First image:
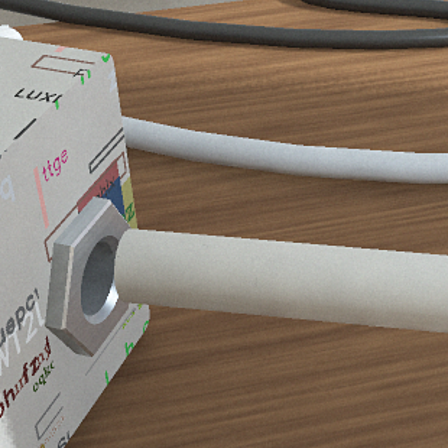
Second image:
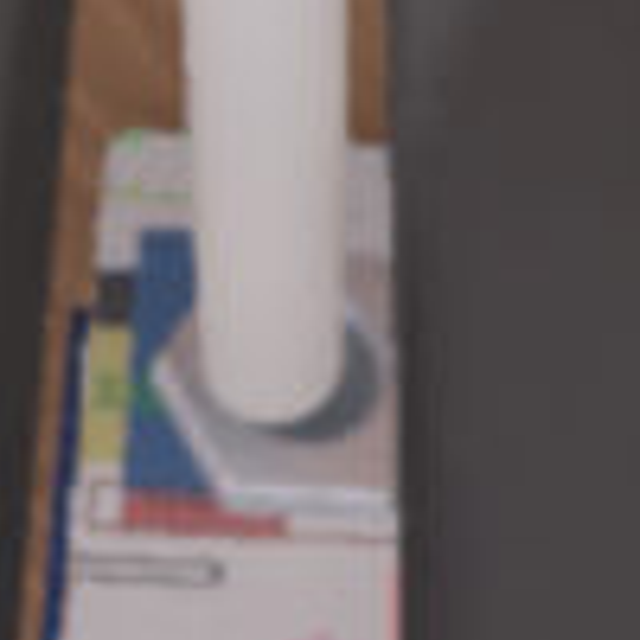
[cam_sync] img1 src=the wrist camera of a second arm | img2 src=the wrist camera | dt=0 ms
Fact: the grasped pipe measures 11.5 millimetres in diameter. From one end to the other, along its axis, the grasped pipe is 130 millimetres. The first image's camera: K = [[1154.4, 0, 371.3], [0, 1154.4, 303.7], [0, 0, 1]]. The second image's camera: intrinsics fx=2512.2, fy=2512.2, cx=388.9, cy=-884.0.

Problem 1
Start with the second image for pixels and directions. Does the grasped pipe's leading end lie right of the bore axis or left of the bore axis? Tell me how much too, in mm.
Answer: 3.1 mm left
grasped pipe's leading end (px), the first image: [128, 265]
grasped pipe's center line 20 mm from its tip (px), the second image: [269, 201]
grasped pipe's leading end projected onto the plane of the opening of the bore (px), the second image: [269, 374]
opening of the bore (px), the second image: [308, 364]
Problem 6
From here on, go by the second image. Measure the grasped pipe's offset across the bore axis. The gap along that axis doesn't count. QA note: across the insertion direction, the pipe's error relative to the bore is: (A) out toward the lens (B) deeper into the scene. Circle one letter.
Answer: A
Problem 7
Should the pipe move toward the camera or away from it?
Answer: away
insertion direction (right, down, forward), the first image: [-0.96, -0.19, 0.21]
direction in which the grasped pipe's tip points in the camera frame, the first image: [-0.98, -0.09, 0.15]
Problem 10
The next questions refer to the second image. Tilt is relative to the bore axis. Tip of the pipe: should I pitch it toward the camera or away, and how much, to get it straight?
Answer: Toward, 3°
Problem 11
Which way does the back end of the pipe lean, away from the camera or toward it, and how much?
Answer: Toward the camera, 3 degrees.
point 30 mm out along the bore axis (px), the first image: [286, 317]
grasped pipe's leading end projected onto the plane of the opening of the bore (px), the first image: [111, 262]
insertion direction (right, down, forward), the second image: [-0.12, 0.86, 0.50]
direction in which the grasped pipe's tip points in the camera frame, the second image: [-0.01, 0.84, 0.54]
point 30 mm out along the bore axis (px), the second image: [351, 123]
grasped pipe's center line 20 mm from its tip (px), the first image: [253, 276]
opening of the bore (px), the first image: [103, 279]
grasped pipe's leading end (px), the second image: [272, 353]
